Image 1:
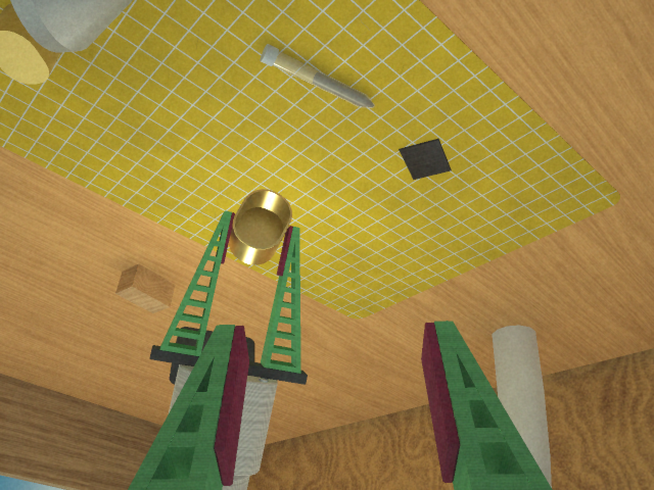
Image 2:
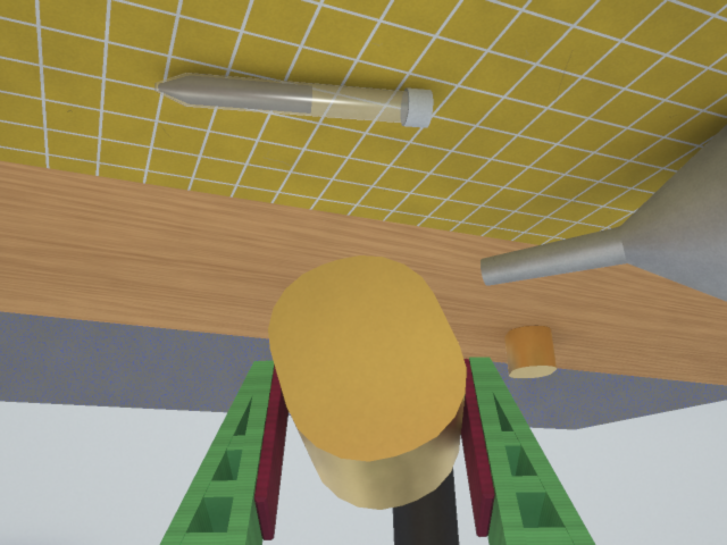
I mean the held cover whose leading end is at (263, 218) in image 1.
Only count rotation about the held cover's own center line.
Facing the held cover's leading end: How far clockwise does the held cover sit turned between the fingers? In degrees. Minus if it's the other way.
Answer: 18
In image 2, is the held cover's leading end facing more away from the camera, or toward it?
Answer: Away
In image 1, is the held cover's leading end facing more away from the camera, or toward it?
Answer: Toward
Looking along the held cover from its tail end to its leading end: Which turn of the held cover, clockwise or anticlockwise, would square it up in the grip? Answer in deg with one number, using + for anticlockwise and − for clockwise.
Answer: -18
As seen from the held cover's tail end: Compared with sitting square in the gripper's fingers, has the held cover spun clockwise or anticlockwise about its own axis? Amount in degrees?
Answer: 18 deg anticlockwise
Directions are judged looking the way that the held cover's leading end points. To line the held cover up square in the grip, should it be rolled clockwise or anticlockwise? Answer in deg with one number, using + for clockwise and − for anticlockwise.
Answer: 18
